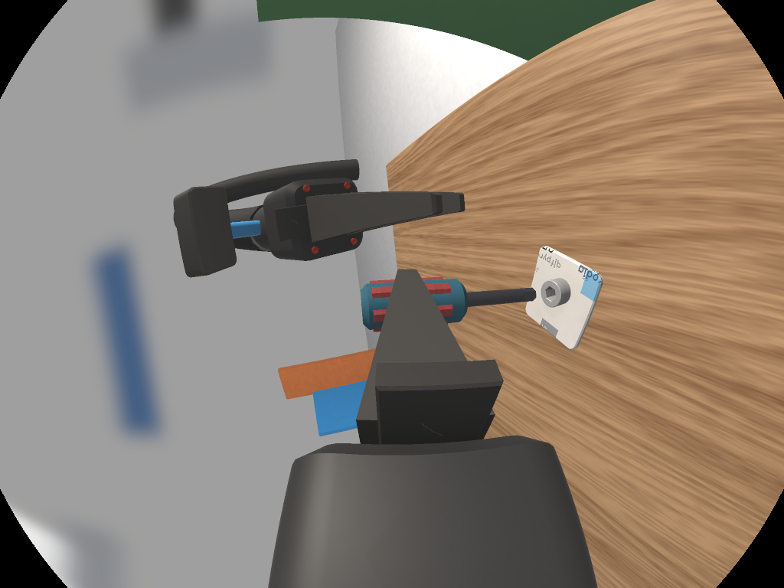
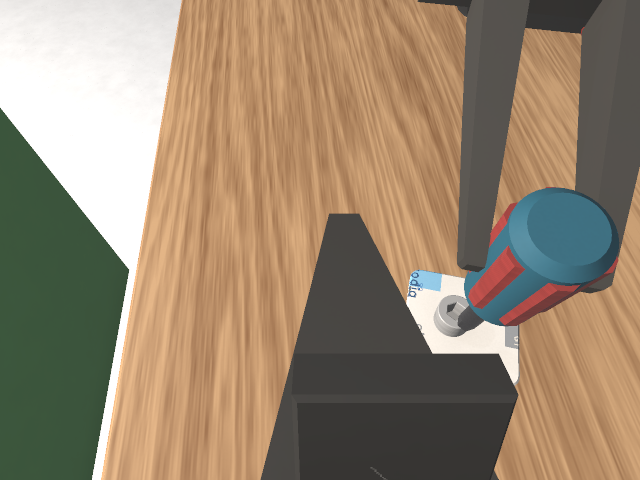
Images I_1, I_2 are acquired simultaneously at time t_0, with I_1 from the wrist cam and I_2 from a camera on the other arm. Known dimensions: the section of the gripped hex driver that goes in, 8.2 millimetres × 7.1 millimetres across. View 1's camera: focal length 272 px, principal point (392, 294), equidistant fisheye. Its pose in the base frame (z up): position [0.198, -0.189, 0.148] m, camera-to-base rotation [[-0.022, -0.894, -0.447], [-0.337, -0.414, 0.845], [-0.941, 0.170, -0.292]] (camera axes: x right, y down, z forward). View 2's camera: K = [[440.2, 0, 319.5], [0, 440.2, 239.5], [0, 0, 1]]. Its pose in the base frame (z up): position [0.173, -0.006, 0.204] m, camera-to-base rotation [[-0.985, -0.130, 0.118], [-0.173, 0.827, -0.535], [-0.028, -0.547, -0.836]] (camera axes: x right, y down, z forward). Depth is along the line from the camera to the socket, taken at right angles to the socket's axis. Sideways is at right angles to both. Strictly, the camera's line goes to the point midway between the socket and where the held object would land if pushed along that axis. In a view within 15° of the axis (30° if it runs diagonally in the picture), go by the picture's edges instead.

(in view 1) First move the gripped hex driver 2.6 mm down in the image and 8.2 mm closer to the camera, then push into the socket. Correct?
Not yet. Swing the gripped hex driver's rear end 8° down in the image and 8° closer to the camera, pivoting on its tip. Then make that move, and push it straight in.
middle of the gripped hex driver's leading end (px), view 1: (533, 294)
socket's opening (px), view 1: (550, 294)
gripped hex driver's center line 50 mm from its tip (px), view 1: (459, 300)
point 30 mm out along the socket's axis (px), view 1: (516, 303)
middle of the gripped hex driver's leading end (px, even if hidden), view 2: (466, 322)
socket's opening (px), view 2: (456, 311)
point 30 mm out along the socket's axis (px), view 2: (473, 280)
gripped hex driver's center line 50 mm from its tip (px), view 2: (499, 291)
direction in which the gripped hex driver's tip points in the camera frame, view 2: [0.08, 0.38, 0.92]
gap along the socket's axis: 6.8 mm
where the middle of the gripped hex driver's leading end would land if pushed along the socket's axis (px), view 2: (462, 328)
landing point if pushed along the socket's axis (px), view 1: (540, 292)

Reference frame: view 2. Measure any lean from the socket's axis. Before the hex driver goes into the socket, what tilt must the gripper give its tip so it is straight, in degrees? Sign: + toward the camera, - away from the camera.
+11°

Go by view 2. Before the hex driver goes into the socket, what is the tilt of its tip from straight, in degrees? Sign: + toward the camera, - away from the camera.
-11°

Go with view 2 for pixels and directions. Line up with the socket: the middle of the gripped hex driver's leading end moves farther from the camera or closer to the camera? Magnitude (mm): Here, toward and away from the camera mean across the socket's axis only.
farther, 6.2 mm
